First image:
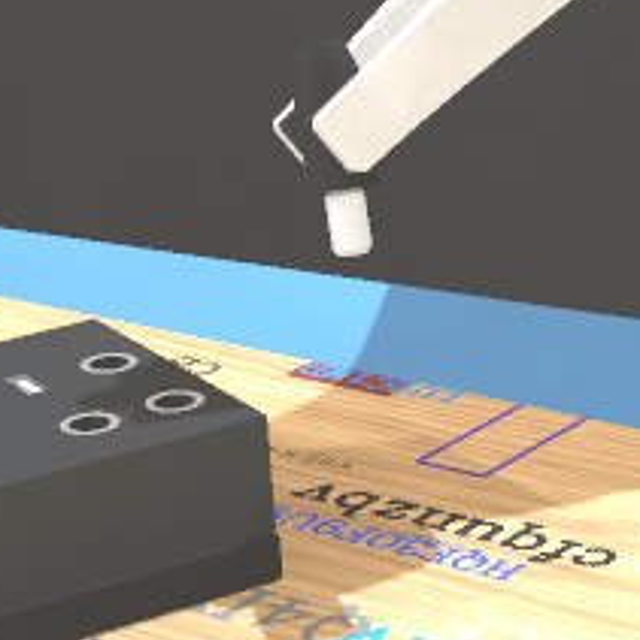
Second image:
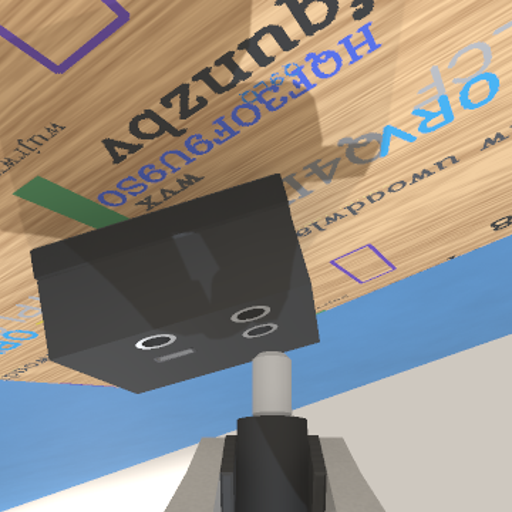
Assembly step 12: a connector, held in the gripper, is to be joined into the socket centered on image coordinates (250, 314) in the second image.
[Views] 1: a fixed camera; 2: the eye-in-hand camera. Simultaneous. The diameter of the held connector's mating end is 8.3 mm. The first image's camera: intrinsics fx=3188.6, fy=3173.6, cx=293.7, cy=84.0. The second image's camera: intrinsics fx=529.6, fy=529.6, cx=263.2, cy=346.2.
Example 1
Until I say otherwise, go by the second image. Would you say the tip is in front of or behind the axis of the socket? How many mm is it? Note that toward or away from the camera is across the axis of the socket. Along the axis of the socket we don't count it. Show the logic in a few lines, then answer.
The second image: tip at (271, 354), socket at (250, 314)
The first image: tip at (353, 254), socket at (174, 401)
Let g be the gap along the axis, d the offset away from the second image's camera, and s the offset to the right in the second image
s ≈ 2.5 mm
In the second image it looks 9.5 mm out along the axis: 0.95 g + 0.32 d = 9.5
In the first image it looks 39.8 mm across the axis (right is positive): -0.93 d + 0.37 s = 39.8
Solving: g = 24.1 mm, d = -41.8 mm
Answer: 41.8 mm in front

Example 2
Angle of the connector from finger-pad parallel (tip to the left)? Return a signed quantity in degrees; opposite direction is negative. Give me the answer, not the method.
0

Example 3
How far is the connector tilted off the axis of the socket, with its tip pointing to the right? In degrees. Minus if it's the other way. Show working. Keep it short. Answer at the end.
Tip at (271, 354)
30 mm back along its center line: (272, 501)
If it were straight, that would be at (309, 496)
The difference has a component of 37.4 px to the left
At about 5.03 px/mm, that's 37.4 / 5.03 = 7.4 mm
Its back end leans asin(7.4 / 30) = 14° that way, so its tip points to the right
Answer: 14
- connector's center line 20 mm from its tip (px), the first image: (338, 160)
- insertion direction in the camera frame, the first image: [0.07, 0.96, 0.25]
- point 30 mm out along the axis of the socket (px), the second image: (276, 410)
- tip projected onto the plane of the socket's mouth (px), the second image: (244, 254)
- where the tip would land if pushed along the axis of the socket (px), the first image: (361, 362)

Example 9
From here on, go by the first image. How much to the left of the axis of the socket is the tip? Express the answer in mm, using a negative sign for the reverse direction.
-39.3

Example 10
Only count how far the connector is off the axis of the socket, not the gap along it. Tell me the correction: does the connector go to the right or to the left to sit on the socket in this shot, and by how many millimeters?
To the left, 39.3 millimeters

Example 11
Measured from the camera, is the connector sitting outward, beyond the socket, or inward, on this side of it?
Outward

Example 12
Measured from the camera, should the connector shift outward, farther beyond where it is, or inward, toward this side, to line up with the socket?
Inward
